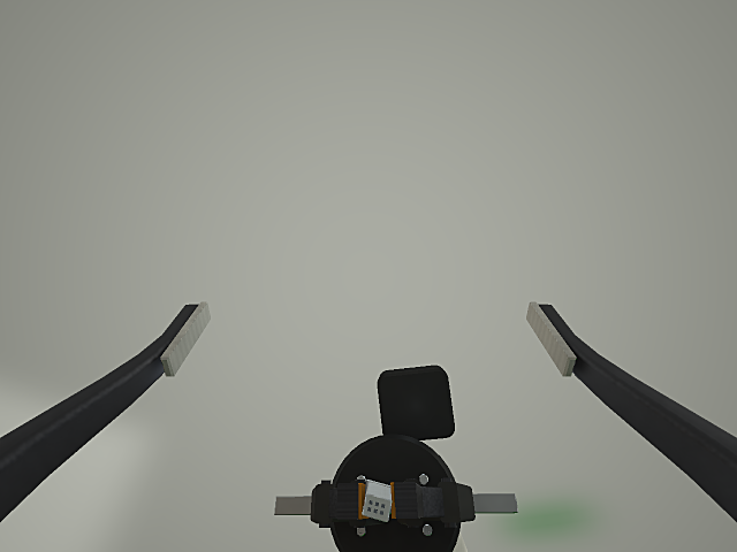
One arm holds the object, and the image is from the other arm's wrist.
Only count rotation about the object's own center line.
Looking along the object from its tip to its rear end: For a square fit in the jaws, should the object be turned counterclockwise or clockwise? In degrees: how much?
counterclockwise, 16 degrees
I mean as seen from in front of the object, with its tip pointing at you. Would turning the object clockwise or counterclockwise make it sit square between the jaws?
counterclockwise
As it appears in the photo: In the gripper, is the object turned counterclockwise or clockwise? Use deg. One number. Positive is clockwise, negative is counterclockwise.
+16
